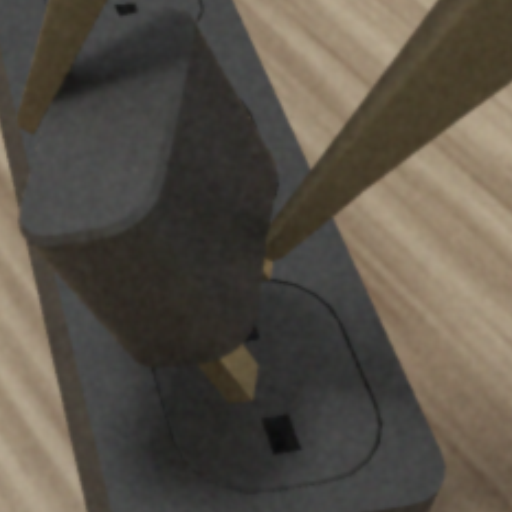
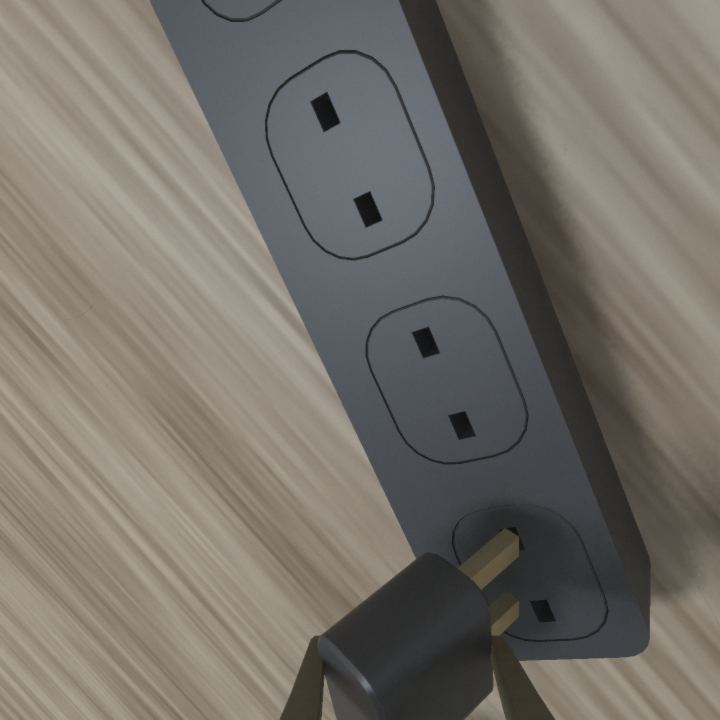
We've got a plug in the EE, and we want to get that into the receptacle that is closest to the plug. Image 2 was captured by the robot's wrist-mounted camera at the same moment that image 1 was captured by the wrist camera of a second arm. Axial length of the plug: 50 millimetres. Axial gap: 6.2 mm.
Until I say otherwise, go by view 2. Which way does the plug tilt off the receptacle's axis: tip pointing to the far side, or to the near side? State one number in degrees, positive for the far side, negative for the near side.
-14

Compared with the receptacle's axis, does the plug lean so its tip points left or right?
right

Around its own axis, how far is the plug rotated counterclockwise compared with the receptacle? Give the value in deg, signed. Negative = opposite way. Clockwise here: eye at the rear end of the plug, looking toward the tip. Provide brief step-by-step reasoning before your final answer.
Across its tip, its midline runs from [507, 568] to [520, 577]
Matched to the receptacle, that would run from [507, 570] to [519, 574]
So it's rolled about 25° clockwise
=> -25

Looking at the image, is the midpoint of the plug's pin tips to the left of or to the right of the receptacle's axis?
left

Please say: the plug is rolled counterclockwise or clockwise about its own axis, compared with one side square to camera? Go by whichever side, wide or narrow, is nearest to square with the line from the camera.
counterclockwise

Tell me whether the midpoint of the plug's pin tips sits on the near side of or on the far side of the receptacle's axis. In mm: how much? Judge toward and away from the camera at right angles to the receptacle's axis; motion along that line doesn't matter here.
4.9 mm to the near side

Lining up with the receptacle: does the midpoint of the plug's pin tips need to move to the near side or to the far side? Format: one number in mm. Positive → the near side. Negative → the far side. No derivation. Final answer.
-4.9

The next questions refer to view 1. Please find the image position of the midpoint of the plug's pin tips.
[253, 324]

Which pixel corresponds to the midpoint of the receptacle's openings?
[260, 377]

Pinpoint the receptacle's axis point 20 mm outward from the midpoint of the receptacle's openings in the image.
[278, 294]

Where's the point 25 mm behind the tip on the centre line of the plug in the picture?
[187, 231]

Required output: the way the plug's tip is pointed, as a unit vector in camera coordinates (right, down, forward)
[0.45, 0.52, 0.73]

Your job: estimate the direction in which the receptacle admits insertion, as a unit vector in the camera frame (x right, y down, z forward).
[-0.05, 0.64, 0.77]

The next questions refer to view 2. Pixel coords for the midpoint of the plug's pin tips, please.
[513, 572]

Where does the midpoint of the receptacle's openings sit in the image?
[527, 575]

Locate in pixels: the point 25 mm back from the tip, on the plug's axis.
[441, 638]

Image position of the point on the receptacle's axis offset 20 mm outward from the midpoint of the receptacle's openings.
[512, 634]

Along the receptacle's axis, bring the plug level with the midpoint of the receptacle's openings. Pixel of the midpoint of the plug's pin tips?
[518, 556]

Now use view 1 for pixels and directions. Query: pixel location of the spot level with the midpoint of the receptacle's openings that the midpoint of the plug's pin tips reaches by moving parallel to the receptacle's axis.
[248, 349]
